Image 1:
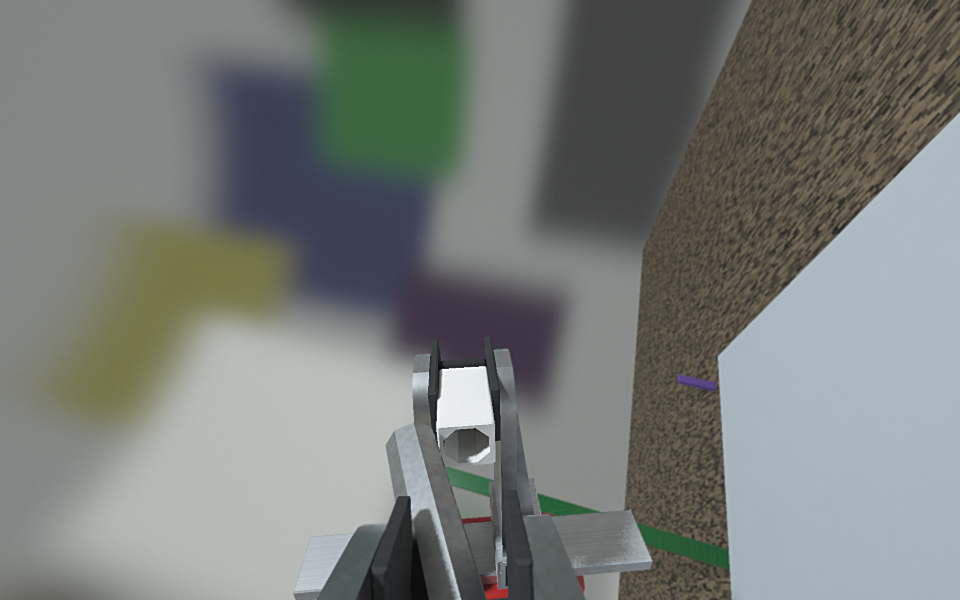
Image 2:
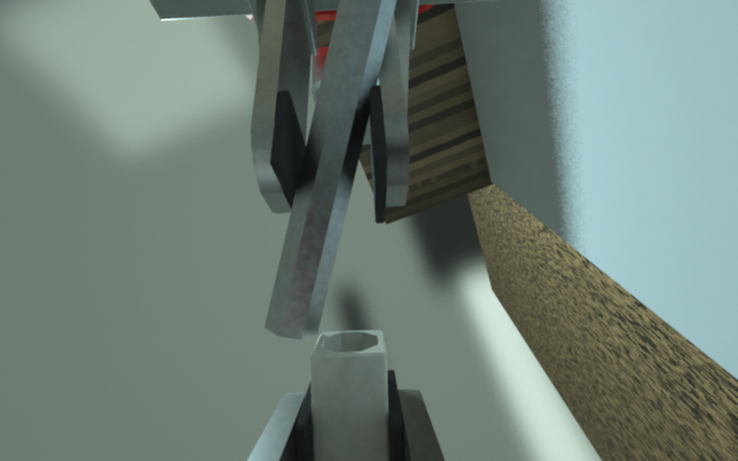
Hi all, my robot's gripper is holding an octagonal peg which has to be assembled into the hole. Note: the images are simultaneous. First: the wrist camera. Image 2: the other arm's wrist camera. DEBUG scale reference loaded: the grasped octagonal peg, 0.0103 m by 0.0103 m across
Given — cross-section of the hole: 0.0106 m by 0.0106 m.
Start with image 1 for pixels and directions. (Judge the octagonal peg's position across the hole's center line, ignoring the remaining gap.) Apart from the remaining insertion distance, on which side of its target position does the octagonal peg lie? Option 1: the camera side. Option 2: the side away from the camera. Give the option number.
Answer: 1
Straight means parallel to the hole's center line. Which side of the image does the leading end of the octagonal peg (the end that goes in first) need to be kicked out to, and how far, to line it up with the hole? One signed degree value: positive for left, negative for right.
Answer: -15.5°
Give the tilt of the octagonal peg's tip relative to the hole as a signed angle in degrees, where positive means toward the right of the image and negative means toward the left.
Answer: -15.5°
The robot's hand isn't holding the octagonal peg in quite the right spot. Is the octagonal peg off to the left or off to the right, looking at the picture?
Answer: It's off to the left.
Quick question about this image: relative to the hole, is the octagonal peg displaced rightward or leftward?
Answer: It's displaced leftward.
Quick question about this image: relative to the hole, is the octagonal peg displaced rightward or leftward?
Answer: It's displaced leftward.
